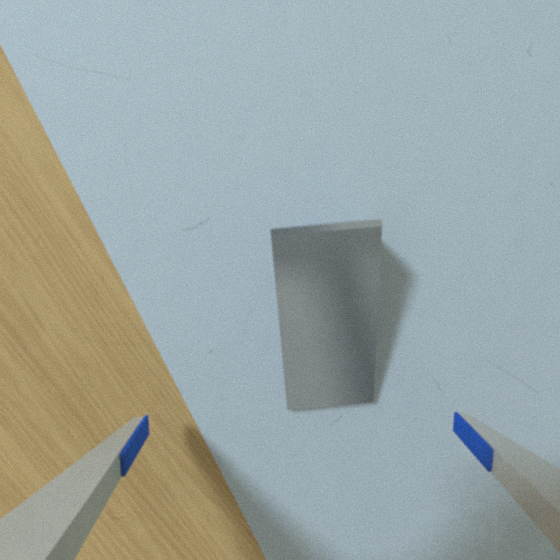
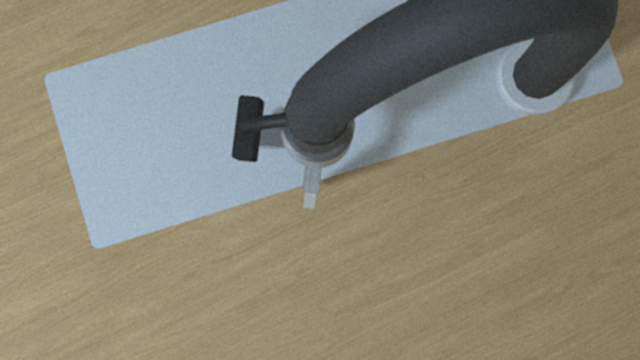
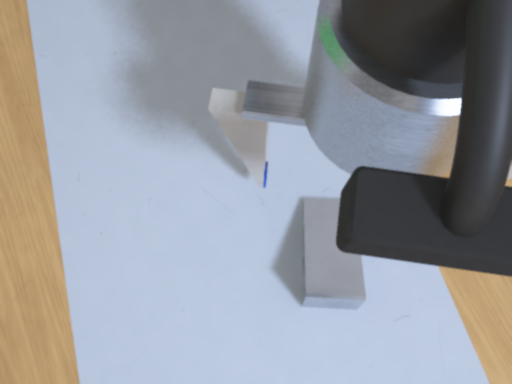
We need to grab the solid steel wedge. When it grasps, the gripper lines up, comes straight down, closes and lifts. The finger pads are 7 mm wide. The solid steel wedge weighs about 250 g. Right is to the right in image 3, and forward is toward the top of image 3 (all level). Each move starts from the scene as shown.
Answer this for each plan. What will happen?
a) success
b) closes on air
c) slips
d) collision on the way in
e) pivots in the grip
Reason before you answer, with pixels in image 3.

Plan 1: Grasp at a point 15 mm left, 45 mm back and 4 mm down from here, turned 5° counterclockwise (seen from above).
Open fingertips: [240, 262] and [419, 274]
Their height above the table: 11 mm
Way in: clear.
The fingers overlap it by 10 mm from their tips.
Width at the pads: 31 mm
Once gripped, the pads press on it head-on.
Weight: about 250 g
Center of mass: [331, 262], 4 mm horizontally from the middle of where it's gripped
The pads can hold that.
Answer: a

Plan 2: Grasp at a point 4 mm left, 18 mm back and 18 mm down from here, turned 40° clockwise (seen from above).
Open fingertips: [285, 176] and [404, 294]
Their height above the table: -3 mm
Way in: a finger hits the table at [280, 176].
Answer: d

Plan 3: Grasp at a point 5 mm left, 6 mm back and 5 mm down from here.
Open fingertips: [258, 195] and [427, 218]
Their height above the table: 10 mm
Way in: clear.
Between the pads: nothing. They close 3 mm short of it.
Answer: b

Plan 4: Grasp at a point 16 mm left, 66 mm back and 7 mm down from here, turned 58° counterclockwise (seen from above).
Open fingertips: [271, 382] and [381, 240]
Their height above the table: 8 mm
Way in: clear.
The fingers overlap it by 17 mm from their tips.
They meet a corner or a slope.
That's too steep for friction to hold.
Answer: c

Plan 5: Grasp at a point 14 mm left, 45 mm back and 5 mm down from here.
Open fingertips: [242, 256] and [420, 281]
Their height above the table: 10 mm
Way in: clear.
The fingers overlap it by 11 mm from their tips.
Width at the pads: 32 mm
Once gripped, the pads press on it about 5° from head-on.
Weight: about 250 g
Center of mass: [331, 262], 4 mm horizontally from the middle of where it's gripped
The pads can hold that.
Answer: a

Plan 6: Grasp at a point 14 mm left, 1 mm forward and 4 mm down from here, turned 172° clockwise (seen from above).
Open fingertips: [241, 195] and [410, 195]
Their height above the table: 11 mm
Way in: clear.
Between the pads: nothing. They close 7 mm short of it.
Answer: b

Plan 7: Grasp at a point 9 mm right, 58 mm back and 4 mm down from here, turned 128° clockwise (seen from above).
Open fingertips: [309, 357] and [429, 232]
Their height above the table: 12 mm
Way in: clear.
The fingers overlap it by 14 mm from their tips.
They meet a corner or a slope.
That's too steep for friction to hold.
Answer: c

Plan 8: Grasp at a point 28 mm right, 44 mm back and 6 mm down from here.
Open fingertips: [314, 256] and [492, 281]
Their height above the table: 9 mm
Way in: a finger hits the solid steel wedge at [315, 257].
Answer: d
